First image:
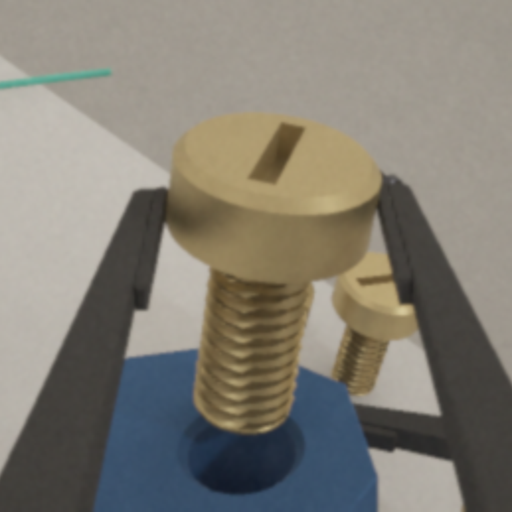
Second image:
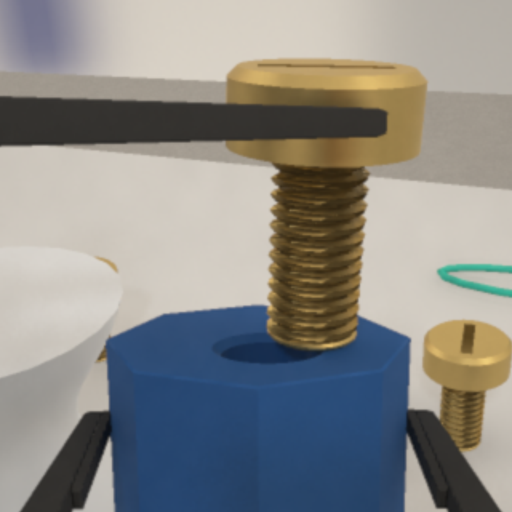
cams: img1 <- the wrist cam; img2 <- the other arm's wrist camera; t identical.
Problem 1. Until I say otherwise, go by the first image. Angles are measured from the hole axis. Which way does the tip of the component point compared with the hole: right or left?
Left
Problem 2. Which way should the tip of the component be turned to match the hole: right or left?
Right
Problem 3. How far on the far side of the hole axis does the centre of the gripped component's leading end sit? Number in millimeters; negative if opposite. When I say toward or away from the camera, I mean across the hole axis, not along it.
9.5
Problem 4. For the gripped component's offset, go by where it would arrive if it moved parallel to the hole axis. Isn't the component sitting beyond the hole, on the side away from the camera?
Yes
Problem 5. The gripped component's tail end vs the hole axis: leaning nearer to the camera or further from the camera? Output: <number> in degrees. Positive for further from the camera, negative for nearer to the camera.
-1.2
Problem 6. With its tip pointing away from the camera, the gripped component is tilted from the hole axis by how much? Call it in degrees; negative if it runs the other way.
1.2
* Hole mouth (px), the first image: (241, 446)
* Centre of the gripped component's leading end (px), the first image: (242, 401)
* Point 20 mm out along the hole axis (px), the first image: (235, 357)
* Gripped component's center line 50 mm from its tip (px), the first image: (274, 178)
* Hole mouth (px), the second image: (268, 347)
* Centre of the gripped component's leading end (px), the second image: (311, 333)
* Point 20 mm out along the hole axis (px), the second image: (268, 254)
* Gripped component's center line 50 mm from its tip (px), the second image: (324, 96)
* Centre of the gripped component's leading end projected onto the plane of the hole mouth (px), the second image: (311, 344)
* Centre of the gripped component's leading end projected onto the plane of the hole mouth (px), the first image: (242, 411)
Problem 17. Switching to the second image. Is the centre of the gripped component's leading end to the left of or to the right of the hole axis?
Right
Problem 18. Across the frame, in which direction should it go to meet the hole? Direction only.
left
